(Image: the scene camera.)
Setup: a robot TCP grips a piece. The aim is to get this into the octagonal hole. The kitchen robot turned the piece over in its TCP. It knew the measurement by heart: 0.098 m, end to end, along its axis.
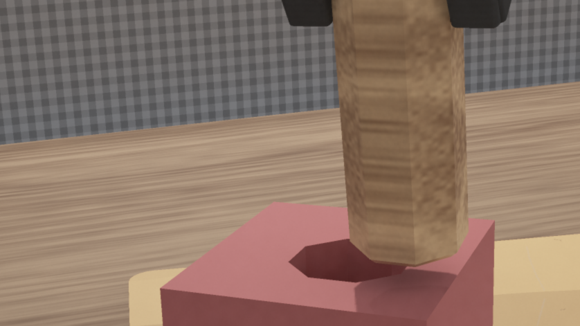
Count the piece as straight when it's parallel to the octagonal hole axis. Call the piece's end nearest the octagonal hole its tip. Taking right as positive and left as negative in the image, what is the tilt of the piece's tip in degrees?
3°
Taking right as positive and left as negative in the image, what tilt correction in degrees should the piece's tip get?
-3°
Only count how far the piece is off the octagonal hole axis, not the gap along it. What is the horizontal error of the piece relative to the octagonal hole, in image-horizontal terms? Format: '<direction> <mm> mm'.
right 10 mm
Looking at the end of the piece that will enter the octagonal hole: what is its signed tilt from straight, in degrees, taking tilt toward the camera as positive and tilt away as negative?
-8°
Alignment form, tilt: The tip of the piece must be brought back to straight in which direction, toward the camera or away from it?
The tip must be brought back 8° toward the camera.
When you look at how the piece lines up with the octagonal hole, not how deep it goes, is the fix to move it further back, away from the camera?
Yes
